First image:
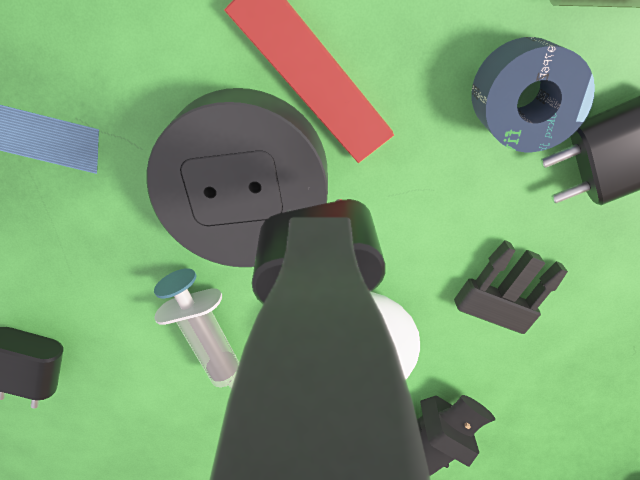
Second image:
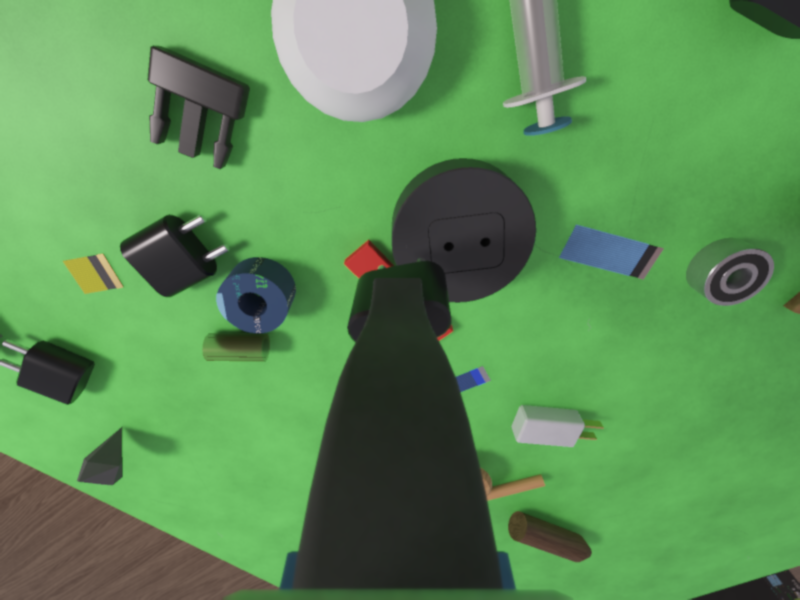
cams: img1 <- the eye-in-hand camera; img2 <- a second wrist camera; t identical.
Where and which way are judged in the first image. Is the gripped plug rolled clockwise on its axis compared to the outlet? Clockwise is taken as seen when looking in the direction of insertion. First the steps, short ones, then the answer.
Across its tip, its midline runs from (284, 215) to (345, 202)
Matched to the outlet, that would run from (284, 212) to (345, 205)
So it's rolled about 5° counterclockwise
Answer: No
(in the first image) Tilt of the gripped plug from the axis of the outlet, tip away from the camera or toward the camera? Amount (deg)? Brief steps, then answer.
If it were straight, the gripped plug would be seen about 27° from end-on
It's seen about 25° from end-on
Its tail end leans 27 - 25 = 2° toward the camera, so its tip points away from the camera
Answer: Away, 2°
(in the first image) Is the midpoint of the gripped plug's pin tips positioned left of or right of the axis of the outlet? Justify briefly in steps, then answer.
Tip at (314, 208), outlet at (232, 190)
Gap along the axis ≈ 20.5 mm
Pushed straight in, it lands at (315, 186)
Its miss has a component of 80.6 px right
Scale that way ≈ 2.44 px/mm
Offset = 80.6 / 2.44 = 33.0 mm
Answer: Right
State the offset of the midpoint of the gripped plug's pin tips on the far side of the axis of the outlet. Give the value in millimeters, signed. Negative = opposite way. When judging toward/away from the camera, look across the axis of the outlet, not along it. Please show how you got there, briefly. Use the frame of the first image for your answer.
The first image: tip at (314, 208), outlet at (232, 190)
The second image: tip at (401, 265), outlet at (467, 244)
Let g be the gap along the axis, d the offset away from the first image's camera, and s the offset to the right in the first image
s ≈ 33.0 mm
In the first image it looks -4.7 mm out along the axis: 0.45 g + 0.88 d - 0.16 s = -4.7
In the second image it looks -3.4 mm out along the axis: 0.42 g - 0.7 d - 0.58 s = -3.4
Solving: g = 20.8 mm, d = -10.0 mm
Answer: -10.0
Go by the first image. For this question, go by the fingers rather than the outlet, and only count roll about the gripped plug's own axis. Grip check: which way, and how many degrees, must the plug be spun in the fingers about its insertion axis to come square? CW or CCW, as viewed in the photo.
CW 13°
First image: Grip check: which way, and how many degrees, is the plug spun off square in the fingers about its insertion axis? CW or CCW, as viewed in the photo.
CCW 13°
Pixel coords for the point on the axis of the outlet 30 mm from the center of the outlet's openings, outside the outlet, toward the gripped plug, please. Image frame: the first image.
(219, 224)
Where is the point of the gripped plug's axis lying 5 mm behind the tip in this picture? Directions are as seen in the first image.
(315, 214)
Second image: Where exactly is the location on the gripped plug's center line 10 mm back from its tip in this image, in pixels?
(401, 275)
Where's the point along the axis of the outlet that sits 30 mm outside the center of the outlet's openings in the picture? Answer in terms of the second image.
(477, 270)
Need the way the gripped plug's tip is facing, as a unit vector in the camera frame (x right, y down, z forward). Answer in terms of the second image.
[0.03, -0.54, 0.84]
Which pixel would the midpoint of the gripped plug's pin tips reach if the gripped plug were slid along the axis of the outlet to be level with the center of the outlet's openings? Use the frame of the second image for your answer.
(400, 248)
